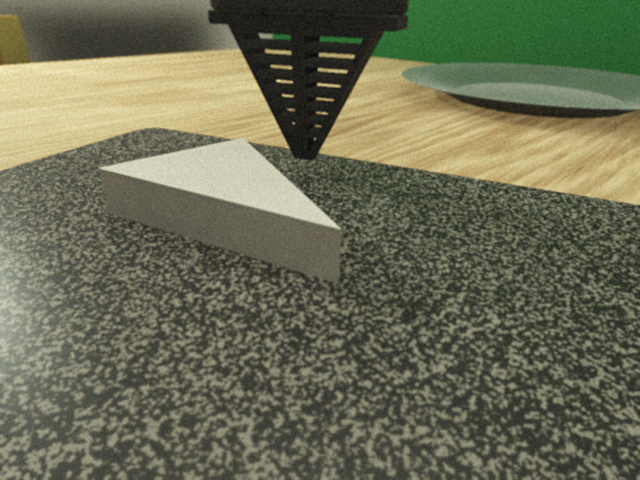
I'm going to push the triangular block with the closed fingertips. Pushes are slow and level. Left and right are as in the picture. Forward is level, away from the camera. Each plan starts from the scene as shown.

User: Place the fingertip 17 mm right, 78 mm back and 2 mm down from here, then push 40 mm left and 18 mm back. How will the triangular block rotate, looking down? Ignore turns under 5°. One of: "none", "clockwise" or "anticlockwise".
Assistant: clockwise

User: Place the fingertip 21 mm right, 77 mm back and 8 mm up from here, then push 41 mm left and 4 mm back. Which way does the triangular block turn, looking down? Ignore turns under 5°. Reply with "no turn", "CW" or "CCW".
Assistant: CW

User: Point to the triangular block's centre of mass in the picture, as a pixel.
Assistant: [221, 194]

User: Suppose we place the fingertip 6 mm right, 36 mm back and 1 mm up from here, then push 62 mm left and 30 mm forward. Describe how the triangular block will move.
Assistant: It slides, and turns counterclockwise by about 15° (seen from above).

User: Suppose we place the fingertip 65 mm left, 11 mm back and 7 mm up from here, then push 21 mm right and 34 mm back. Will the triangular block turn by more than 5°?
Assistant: No

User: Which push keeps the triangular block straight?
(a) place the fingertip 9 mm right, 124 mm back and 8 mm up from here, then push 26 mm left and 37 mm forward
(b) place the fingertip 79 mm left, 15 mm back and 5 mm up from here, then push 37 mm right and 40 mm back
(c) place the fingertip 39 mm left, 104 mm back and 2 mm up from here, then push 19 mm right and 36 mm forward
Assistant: (b)

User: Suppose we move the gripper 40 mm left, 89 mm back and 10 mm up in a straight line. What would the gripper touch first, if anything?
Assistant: The triangular block
